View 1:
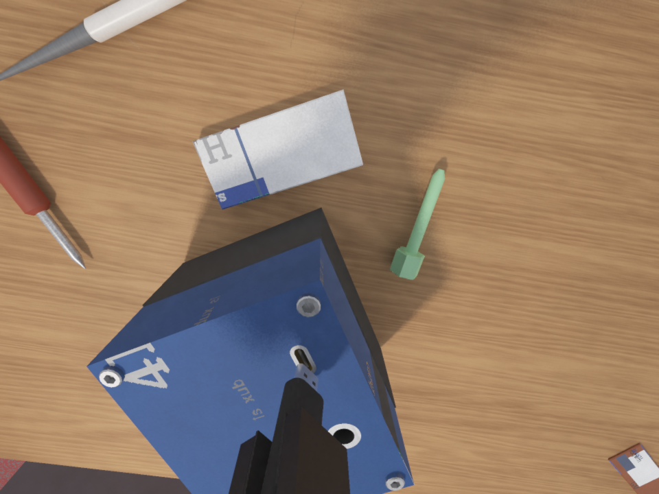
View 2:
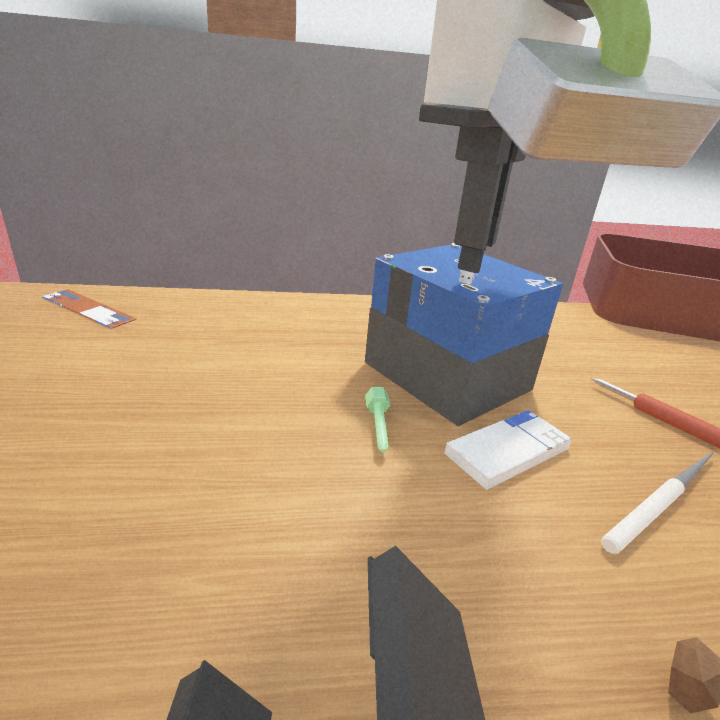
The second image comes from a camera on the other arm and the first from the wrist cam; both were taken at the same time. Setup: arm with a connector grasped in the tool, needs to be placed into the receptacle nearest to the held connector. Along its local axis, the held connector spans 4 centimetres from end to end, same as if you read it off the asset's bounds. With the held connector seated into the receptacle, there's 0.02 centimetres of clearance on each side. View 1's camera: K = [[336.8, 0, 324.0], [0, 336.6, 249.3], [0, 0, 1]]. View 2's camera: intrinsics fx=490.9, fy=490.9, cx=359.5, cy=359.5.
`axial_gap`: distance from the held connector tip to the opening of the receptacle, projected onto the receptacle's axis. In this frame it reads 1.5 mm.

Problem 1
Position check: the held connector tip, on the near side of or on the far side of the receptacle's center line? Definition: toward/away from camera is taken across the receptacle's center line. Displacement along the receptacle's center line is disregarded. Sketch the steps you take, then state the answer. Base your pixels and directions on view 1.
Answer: View 1: leading end at [307, 372], receptacle at [303, 360]
View 2: leading end at [465, 282], receptacle at [469, 287]
Let g be the gap along the axis, d the offset away from view 1's camera, and s the offset to the right in view 1
s ≈ 1.5 mm
In view 1 it looks 3.1 mm out along the axis: 0.64 g + 0.77 d - 0.01 s = 3.1
In view 2 it looks 2.1 mm out along the axis: 0.94 g + 0.29 d - 0.15 s = 2.1
Solving: g = 1.6 mm, d = 2.7 mm
=> Far side
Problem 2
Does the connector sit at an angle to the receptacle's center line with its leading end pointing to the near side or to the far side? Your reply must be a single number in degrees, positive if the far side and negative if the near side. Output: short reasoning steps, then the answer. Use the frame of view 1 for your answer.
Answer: If it were straight, the connector would be seen about 41° from end-on
It's seen about 47° from end-on
Its rear end leans 47 - 41 = 6° to the far side, so its leading end points to the near side
=> -6
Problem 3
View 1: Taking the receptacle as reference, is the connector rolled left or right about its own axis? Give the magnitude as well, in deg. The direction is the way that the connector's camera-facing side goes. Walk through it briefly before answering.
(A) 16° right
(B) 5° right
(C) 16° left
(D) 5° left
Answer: Across its leading end, its midline runs from [298, 363] to [316, 380]
Matched to the receptacle, that would run from [301, 362] to [313, 382]
So it's rolled about 16° left
=> C
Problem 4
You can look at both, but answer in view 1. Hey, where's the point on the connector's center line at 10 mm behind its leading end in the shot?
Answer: [303, 401]
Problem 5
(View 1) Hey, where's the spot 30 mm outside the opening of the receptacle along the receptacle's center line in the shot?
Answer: [295, 458]
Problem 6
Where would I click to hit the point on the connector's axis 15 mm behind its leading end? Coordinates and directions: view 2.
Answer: [471, 255]
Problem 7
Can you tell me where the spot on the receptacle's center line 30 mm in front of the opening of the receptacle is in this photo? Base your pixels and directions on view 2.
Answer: [480, 232]
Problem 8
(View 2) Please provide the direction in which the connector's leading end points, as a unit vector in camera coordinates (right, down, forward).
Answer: [-0.13, 0.91, 0.39]
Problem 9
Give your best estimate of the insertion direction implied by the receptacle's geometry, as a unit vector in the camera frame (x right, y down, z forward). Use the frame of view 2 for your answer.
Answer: [-0.08, 0.87, 0.49]
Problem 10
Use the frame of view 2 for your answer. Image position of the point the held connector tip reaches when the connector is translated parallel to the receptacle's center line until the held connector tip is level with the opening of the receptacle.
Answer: [464, 285]
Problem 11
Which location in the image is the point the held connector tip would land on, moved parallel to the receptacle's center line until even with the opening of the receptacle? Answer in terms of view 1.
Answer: [307, 368]
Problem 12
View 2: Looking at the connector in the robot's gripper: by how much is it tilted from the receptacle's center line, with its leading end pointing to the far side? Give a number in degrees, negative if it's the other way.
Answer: -7
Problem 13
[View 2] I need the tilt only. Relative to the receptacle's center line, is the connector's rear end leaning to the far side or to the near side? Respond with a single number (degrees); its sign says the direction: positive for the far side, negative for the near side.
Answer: 7
